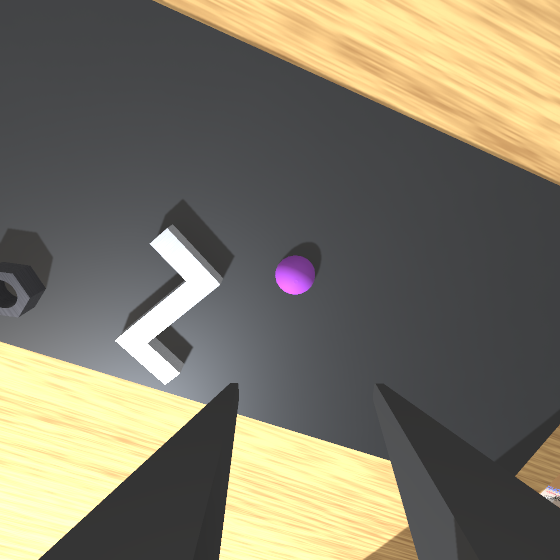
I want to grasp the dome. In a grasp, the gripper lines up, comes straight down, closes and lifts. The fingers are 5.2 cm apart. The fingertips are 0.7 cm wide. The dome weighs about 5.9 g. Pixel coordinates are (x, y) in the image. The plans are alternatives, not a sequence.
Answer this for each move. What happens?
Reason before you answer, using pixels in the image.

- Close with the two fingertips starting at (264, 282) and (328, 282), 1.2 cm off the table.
Way in: clear.
The fingers overlap it by 0.5 cm from their tips.
They meet a corner or a slope.
That's too steep for friction to hold.
Answer: It slips out of the fingers as they lift.

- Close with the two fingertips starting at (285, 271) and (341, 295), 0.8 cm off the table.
Way in: a finger hits the dome at (285, 273).
Answer: A finger hits the dome on the way in.
